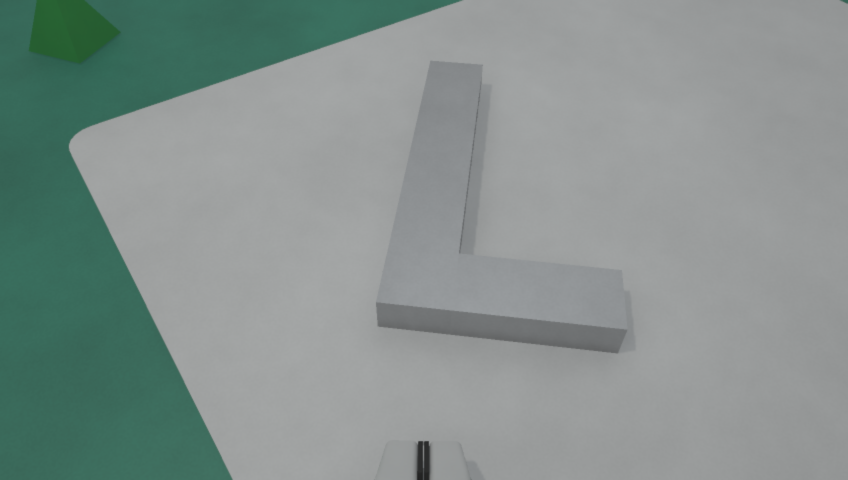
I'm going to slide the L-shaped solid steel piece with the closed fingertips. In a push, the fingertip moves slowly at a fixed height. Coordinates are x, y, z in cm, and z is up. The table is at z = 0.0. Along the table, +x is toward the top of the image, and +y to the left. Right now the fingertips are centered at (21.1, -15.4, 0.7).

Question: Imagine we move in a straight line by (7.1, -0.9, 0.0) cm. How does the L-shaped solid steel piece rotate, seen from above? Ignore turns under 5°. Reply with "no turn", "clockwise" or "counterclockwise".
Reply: no turn

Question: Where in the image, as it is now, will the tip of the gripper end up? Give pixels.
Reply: (451, 257)

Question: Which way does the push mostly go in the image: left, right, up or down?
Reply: up

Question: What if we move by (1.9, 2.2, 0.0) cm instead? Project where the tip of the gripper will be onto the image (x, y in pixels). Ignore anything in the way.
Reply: (343, 398)

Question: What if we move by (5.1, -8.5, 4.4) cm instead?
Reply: (754, 203)

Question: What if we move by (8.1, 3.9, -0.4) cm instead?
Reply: (308, 242)
